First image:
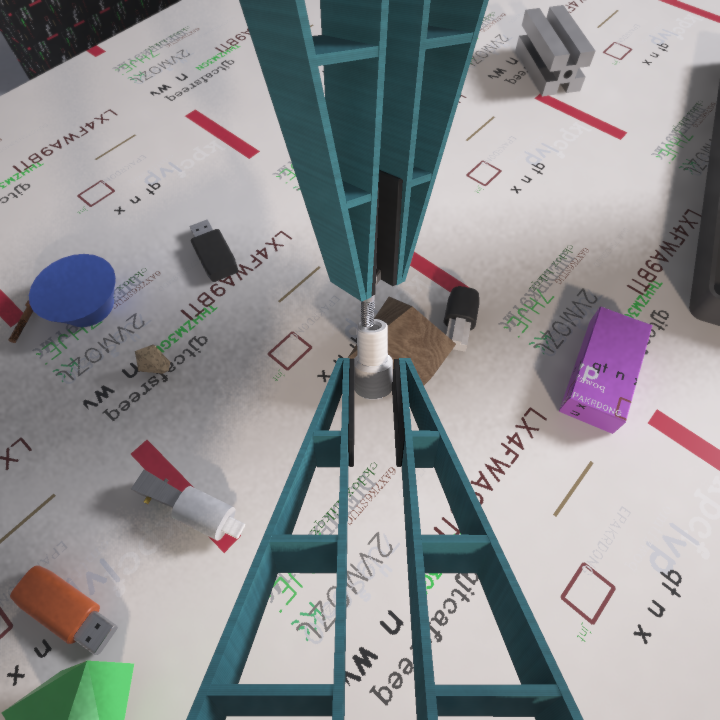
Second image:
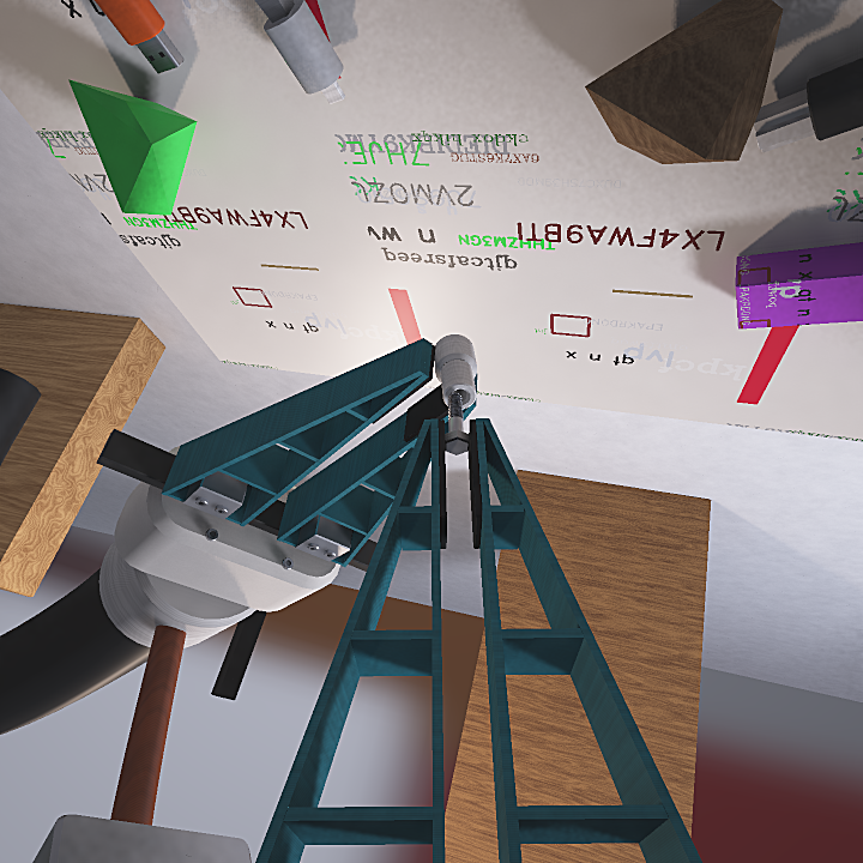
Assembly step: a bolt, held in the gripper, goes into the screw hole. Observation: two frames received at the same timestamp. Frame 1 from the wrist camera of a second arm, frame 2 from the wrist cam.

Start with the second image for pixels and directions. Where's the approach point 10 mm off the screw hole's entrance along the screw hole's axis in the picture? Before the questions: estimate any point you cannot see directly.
(462,420)

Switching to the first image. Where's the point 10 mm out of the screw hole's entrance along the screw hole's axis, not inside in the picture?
(371,295)

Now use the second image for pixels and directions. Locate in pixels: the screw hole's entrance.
(459,397)

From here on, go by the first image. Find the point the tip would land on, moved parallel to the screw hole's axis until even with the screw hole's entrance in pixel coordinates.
(367,326)

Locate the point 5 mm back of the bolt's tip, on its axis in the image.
(367,309)

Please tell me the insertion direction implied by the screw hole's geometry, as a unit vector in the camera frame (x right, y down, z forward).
[0.04, 0.84, 0.54]

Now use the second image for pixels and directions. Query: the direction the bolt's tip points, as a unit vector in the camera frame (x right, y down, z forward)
[0.00, -0.74, 0.67]

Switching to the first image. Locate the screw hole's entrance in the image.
(371,325)

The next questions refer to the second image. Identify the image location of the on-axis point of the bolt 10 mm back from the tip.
(456,424)

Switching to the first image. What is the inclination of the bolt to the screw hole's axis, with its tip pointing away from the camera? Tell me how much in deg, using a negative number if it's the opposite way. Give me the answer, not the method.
7

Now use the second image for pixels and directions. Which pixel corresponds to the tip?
(454,398)

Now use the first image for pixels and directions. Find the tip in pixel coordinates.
(367,323)

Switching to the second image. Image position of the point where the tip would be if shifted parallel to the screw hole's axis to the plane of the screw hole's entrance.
(454,396)

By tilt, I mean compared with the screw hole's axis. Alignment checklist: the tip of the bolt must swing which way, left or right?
left

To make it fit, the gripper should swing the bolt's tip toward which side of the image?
Left

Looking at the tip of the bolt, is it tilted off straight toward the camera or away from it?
Toward

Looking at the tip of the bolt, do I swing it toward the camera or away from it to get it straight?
Away
